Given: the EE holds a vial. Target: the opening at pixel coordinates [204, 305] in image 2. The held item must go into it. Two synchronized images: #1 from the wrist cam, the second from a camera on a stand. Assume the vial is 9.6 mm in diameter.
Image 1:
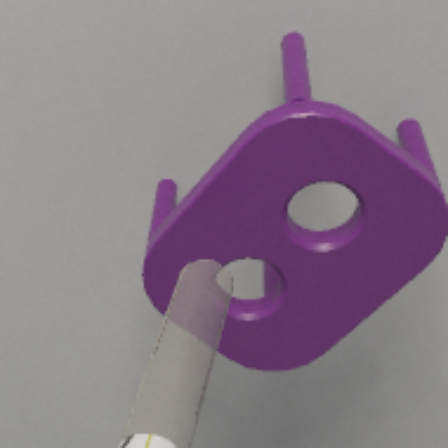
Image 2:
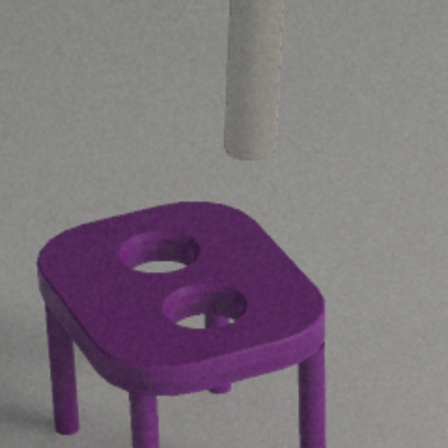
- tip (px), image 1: (207, 280)
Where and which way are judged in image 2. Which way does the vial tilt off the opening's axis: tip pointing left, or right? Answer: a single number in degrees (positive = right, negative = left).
-4.1
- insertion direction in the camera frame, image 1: [0.19, -0.57, 0.80]
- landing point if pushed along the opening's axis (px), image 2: (252, 251)
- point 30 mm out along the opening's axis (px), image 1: (334, 306)
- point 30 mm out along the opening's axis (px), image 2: (198, 160)
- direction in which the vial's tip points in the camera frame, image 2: [-0.02, 0.89, 0.45]
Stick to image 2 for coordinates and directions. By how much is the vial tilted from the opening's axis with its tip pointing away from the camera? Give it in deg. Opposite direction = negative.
-5.9
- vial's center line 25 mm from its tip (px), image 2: (255, 22)
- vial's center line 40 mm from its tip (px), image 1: (161, 428)
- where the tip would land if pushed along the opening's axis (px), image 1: (211, 220)
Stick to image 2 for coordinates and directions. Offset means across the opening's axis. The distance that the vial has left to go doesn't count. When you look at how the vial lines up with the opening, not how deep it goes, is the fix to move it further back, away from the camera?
No
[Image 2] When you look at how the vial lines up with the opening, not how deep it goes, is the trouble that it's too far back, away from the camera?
Yes
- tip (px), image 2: (249, 151)
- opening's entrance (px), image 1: (323, 216)
